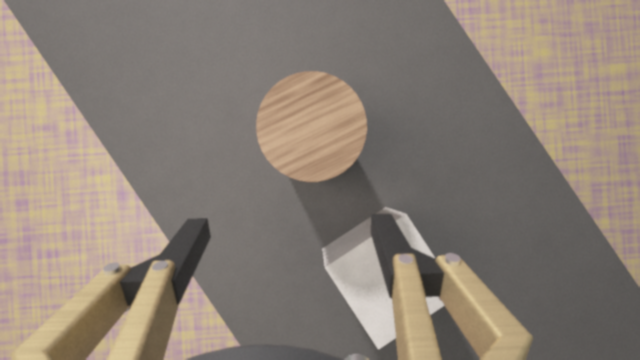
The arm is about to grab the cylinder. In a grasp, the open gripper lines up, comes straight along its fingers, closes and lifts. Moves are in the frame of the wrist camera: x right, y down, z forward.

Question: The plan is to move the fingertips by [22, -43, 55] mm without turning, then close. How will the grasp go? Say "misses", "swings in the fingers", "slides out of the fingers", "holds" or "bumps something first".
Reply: bumps something first

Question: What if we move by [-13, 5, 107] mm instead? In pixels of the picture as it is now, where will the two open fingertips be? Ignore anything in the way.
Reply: [239, 213] and [331, 211]

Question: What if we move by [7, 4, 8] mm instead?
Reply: [232, 235] and [384, 231]
